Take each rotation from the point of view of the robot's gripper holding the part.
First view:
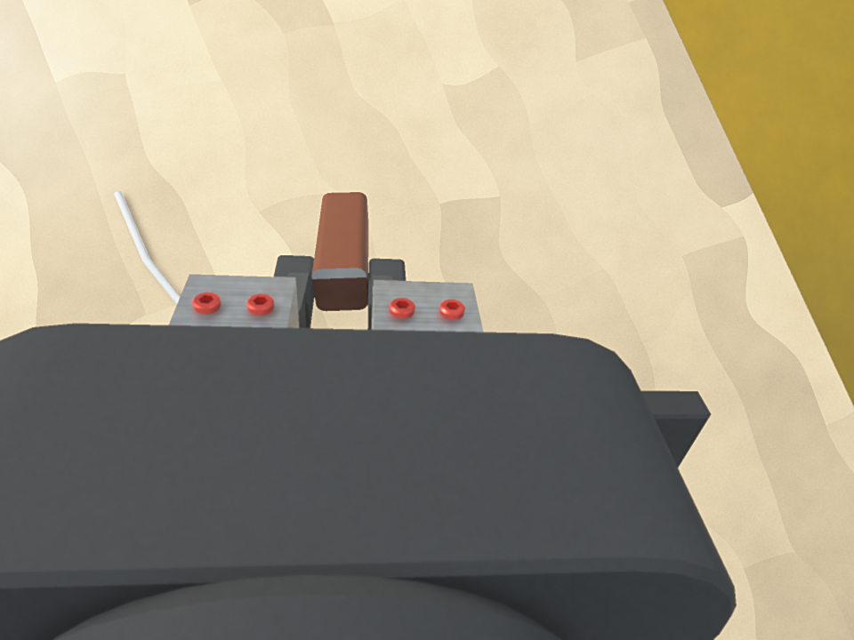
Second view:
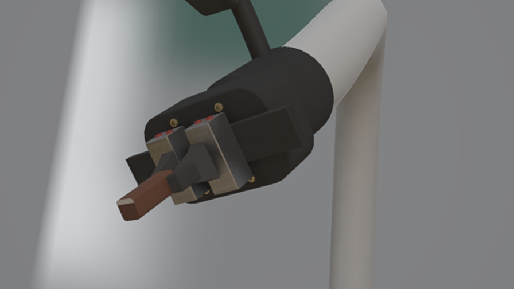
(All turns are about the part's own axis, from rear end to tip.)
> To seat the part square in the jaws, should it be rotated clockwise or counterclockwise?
clockwise

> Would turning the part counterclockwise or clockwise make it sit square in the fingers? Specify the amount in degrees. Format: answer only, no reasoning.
clockwise, 4.6 degrees
